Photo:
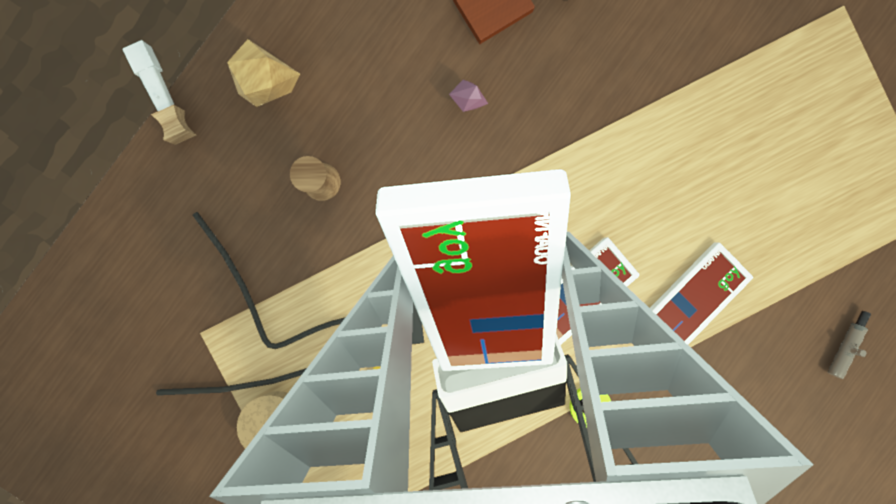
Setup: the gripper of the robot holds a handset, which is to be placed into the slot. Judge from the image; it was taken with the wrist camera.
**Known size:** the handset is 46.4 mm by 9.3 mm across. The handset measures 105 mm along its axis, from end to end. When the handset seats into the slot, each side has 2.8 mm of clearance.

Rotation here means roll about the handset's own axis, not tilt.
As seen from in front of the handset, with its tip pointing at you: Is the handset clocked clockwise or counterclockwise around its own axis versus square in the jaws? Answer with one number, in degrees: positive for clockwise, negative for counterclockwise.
0

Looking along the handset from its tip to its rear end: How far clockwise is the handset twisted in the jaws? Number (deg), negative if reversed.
0
